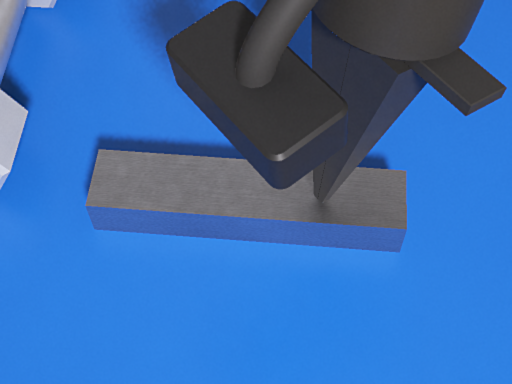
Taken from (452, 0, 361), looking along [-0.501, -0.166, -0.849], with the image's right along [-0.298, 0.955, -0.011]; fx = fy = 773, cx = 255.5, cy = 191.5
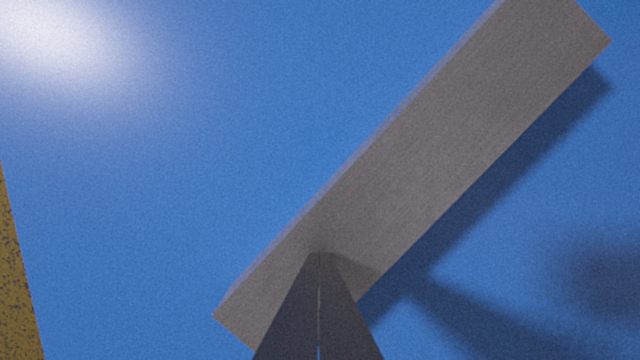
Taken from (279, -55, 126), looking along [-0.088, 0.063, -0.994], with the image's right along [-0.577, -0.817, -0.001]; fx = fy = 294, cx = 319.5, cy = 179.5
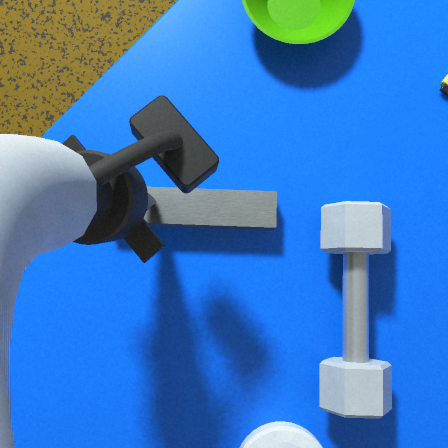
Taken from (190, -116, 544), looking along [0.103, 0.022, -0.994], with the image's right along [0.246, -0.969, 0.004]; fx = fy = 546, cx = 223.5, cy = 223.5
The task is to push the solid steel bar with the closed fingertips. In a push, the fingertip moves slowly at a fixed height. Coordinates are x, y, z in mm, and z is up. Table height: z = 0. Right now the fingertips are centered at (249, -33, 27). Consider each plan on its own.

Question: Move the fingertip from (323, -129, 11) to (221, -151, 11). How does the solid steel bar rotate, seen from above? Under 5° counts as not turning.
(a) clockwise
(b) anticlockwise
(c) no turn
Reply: a

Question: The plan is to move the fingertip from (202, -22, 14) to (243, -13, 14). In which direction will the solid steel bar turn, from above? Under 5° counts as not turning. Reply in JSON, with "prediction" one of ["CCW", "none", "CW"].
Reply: {"prediction": "CW"}

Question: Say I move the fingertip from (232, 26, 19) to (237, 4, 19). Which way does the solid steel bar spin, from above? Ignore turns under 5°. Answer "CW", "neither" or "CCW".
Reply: neither

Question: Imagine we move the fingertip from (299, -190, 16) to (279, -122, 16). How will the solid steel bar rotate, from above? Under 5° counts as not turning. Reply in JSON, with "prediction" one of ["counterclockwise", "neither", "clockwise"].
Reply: {"prediction": "neither"}

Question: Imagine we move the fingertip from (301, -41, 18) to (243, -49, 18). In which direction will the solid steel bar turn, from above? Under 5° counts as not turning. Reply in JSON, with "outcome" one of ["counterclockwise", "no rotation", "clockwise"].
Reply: {"outcome": "counterclockwise"}

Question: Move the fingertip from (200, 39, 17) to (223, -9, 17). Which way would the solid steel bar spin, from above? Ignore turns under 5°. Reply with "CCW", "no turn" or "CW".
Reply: no turn
